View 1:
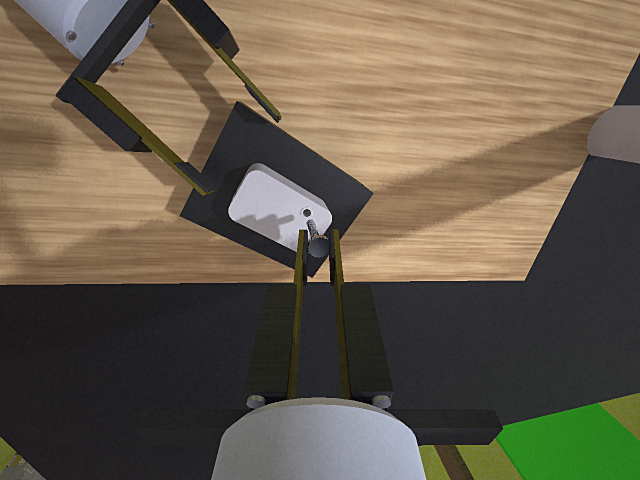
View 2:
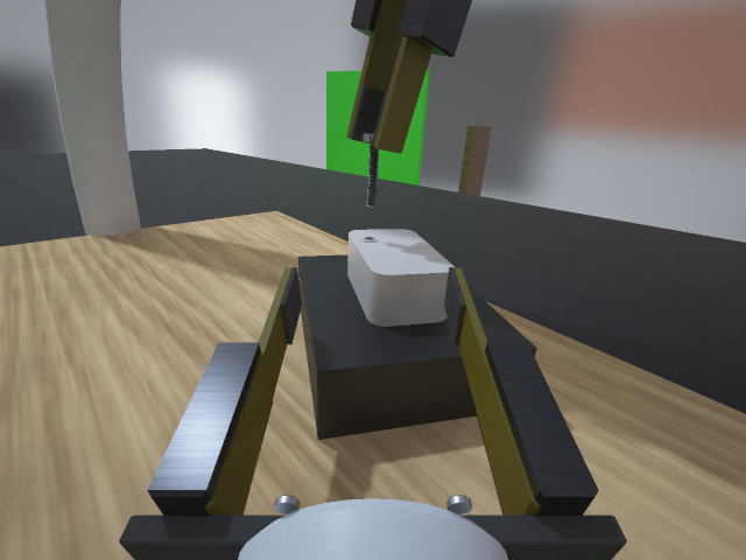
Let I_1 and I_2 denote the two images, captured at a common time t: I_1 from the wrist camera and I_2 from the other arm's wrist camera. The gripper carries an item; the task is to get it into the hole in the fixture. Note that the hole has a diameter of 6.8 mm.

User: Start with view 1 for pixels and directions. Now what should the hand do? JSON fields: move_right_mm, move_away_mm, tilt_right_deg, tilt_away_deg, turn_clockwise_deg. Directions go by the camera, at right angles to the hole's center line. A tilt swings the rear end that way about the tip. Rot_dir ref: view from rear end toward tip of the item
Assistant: {"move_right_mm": 0.1, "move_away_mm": -0.3, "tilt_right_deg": 0, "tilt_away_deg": 0, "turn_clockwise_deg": 0}
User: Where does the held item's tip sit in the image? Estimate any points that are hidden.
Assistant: (310, 222)
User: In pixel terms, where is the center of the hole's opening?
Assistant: (306, 213)
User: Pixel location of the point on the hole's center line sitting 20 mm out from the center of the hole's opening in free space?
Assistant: (310, 222)
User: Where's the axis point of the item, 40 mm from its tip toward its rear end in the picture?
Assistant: (319, 247)
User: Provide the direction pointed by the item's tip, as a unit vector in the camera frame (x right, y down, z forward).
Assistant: [-0.17, -0.43, 0.89]
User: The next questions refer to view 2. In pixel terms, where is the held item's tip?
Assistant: (371, 206)
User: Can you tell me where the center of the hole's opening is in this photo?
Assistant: (369, 238)
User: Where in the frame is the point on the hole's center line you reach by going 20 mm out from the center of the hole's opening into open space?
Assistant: (371, 206)
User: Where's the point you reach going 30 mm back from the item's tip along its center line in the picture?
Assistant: (374, 153)
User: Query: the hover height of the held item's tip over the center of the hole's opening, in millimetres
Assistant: 20.2 mm
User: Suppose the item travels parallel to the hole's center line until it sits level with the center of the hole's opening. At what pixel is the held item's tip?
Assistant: (369, 238)
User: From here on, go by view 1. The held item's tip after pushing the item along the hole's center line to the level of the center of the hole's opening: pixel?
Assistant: (306, 213)
